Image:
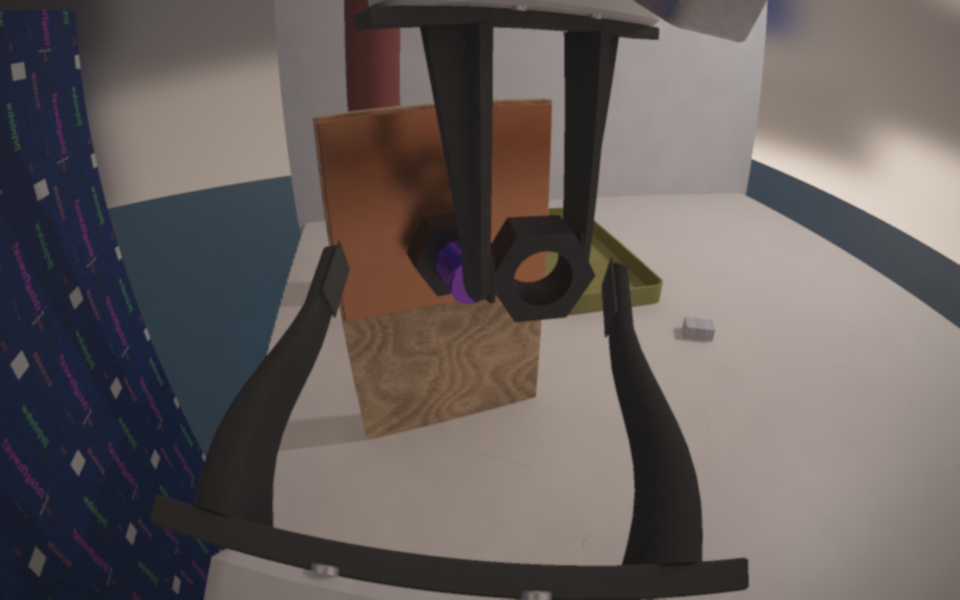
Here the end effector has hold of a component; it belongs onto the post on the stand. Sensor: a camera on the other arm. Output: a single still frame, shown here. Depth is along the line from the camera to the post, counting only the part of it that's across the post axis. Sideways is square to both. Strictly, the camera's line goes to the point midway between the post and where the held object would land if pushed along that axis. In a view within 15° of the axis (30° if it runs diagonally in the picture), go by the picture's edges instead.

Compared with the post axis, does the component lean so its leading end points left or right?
Right

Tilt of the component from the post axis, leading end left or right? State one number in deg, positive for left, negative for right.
-10

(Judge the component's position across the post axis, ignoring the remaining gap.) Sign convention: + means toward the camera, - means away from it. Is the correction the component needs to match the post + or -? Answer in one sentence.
The correction is -.

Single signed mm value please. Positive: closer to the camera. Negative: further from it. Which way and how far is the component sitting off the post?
3.6

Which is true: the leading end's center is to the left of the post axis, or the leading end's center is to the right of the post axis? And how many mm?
27.1 mm right

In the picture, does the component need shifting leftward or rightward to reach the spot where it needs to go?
It needs shifting leftward.

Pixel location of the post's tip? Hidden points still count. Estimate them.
x=473, y=283

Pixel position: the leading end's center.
x=531, y=257

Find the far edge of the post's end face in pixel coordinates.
x=486, y=296

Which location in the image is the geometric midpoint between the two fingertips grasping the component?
x=528, y=282

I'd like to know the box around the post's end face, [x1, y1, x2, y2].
[451, 262, 494, 303]

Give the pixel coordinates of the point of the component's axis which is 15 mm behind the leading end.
x=540, y=273

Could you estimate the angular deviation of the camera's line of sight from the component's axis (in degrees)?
29

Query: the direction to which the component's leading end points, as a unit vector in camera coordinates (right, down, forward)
[-0.15, -0.50, 0.85]

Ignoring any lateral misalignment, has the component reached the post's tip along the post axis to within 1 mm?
No

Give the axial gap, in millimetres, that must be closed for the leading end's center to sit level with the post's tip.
21.5 mm

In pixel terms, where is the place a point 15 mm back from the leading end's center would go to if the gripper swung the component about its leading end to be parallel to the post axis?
x=547, y=271

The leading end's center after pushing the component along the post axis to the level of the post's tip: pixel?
x=511, y=239
